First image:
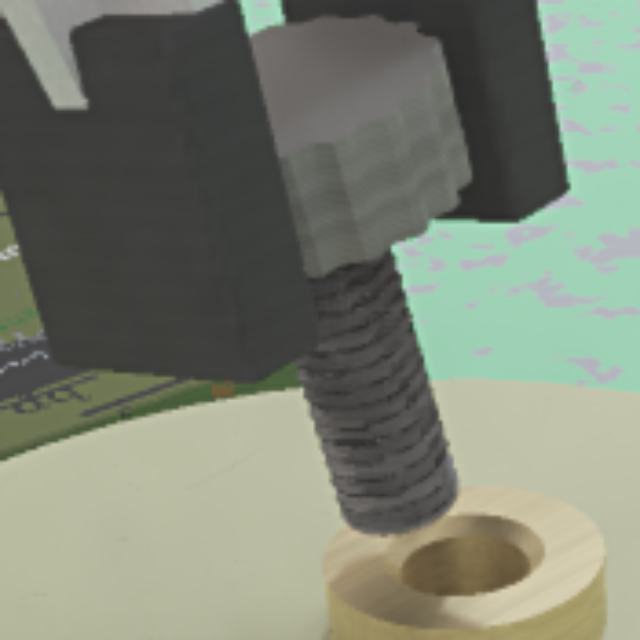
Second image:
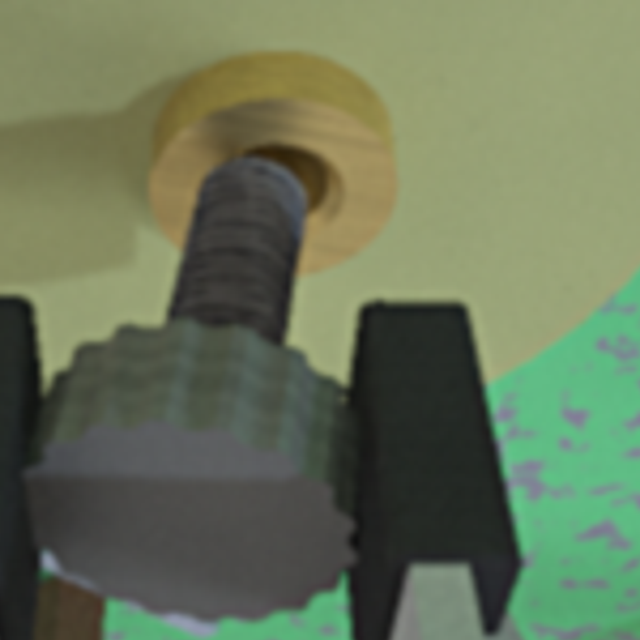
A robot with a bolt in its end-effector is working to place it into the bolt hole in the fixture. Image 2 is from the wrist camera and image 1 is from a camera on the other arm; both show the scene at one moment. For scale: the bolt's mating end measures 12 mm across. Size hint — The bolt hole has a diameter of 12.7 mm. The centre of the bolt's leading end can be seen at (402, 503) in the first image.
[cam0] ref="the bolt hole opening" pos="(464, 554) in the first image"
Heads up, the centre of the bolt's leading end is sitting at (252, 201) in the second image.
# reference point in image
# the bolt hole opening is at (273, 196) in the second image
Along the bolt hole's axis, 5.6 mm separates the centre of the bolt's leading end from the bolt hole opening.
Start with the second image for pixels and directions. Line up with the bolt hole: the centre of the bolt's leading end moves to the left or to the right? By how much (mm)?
Right, 2 mm
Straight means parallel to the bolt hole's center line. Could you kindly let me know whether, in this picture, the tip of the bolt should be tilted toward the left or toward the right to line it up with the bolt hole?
The tip should be tilted toward the left.
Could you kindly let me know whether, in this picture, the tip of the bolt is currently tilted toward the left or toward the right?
The tip is tilted toward the right.
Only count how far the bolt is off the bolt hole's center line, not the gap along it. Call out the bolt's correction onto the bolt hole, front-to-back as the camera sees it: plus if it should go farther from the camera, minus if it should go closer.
+5 mm
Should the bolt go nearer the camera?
No
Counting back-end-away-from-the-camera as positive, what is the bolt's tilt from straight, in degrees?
-5.9 degrees
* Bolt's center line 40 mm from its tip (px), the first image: (286, 120)
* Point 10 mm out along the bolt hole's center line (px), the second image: (275, 264)
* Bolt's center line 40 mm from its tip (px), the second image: (190, 504)
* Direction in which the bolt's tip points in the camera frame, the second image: [0.16, -0.78, 0.61]
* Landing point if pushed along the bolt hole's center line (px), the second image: (251, 163)
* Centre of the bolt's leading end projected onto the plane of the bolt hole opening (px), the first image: (407, 553)
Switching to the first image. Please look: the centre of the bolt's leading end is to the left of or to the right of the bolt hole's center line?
Left
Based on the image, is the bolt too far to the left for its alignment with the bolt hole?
Yes
